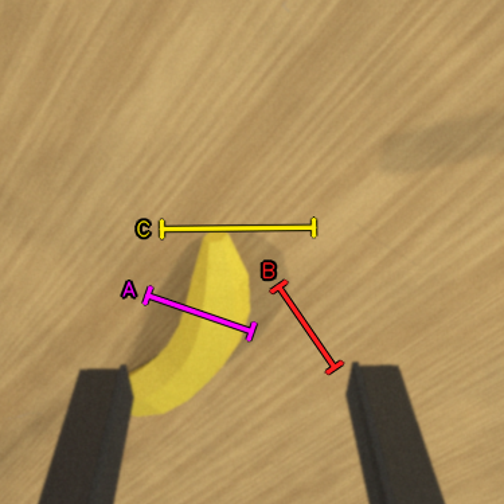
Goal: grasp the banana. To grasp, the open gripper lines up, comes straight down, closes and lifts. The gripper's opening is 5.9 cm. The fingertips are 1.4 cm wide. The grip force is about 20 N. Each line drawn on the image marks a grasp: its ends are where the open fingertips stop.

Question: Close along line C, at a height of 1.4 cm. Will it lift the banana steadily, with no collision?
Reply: No
